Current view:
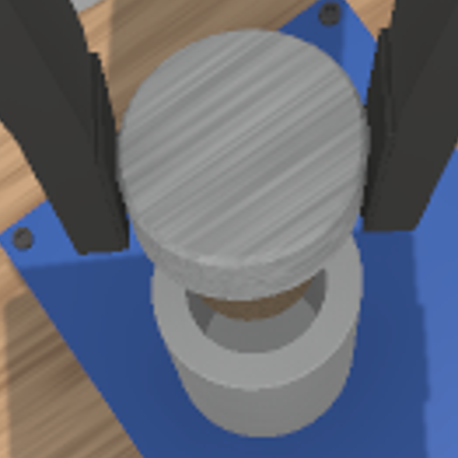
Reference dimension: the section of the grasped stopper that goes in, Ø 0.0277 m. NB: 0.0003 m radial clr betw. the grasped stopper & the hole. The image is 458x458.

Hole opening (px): (255, 284)
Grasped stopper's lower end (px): (252, 259)
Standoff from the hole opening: 0.80 cm
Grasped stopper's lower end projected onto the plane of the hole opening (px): (255, 279)
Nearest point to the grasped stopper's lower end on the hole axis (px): (252, 264)
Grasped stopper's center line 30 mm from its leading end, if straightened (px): (239, 160)
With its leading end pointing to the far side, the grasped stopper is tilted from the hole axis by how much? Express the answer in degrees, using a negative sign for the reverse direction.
-4
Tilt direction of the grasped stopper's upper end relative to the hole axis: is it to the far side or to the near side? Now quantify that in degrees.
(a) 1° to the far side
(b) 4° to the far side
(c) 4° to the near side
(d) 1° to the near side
b
